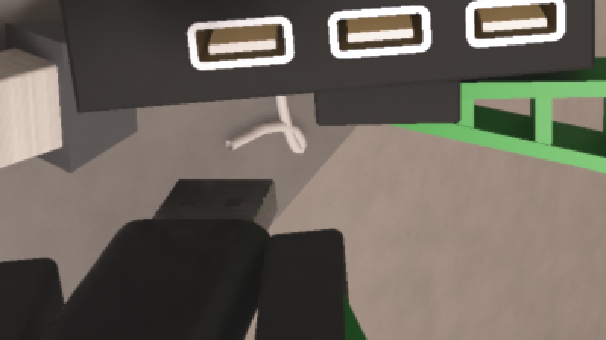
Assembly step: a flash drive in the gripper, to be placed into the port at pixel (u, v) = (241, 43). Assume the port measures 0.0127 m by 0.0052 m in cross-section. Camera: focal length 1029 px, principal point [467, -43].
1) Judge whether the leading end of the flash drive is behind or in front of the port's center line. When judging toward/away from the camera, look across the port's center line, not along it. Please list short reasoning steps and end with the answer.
Tip at [228, 194], port at [241, 43]
Gap along the axis ≈ 27.9 mm
Pushed straight in, it lands at [247, 100]
Its miss has a component of 55.2 px away from the viewer
Scale that way ≈ 6.37 px/mm
Offset = 55.2 / 6.37 = 8.7 mm
Answer: behind

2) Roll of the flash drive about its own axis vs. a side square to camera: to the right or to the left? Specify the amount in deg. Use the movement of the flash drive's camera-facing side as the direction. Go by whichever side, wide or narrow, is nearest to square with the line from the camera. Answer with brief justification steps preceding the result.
Across its tip, its midline runs from [180, 194] to [276, 194]
Square to the camera, that would run from [184, 171] to [271, 217]
So it's rolled about 32° to the left
Answer: left, 32°

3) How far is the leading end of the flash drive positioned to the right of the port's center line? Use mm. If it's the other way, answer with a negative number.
+2.8

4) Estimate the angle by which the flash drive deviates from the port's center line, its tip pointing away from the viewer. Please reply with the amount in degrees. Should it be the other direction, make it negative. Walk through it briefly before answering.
Tip at [228, 194]
20 mm back along its center line: [171, 292]
If it were straight, that would be at [208, 290]
The difference has a component of 9.8 px away from the viewer
At about 8.53 px/mm, that's 9.8 / 8.53 = 1.1 mm
Its tail end leans asin(1.1 / 20) = 3° that way, so its tip points toward the viewer
Answer: -3

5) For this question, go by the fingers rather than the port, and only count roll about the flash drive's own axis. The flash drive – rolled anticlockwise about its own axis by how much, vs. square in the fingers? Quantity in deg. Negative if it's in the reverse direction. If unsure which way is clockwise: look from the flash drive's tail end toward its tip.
0

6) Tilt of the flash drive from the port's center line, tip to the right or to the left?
right

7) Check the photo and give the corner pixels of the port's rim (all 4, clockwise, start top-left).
[194, 29], [283, 22], [286, 56], [198, 63]

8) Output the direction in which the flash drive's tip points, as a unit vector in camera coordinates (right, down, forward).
[0.07, -0.29, 0.96]
